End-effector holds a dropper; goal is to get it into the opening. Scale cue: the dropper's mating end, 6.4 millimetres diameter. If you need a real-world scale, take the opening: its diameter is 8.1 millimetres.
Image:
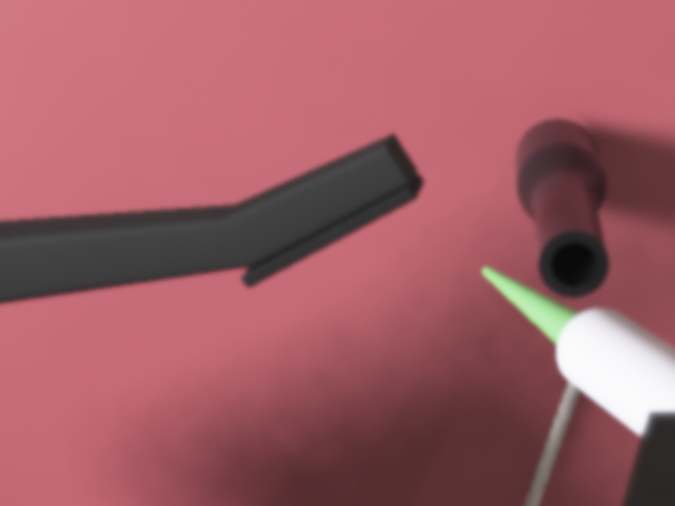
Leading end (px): (486, 270)
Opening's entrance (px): (574, 264)
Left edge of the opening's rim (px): (550, 266)
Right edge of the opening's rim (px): (597, 263)
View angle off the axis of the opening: 18°
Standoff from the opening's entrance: 1.01 cm
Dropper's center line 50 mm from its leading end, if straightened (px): (481, 388)
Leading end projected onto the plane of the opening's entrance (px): (487, 252)
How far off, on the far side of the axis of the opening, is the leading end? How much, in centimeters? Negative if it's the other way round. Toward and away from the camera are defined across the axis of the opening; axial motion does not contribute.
-0.30
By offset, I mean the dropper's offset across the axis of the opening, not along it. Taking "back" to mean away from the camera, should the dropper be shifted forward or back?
back
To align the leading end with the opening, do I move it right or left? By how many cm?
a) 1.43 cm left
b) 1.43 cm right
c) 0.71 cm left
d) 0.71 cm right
b
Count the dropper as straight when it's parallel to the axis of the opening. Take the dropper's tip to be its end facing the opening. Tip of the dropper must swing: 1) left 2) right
2
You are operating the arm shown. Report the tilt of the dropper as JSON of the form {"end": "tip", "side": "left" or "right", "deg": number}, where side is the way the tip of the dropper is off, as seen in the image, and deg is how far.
{"end": "tip", "side": "left", "deg": 21}
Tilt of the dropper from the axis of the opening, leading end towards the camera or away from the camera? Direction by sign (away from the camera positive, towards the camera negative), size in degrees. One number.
1
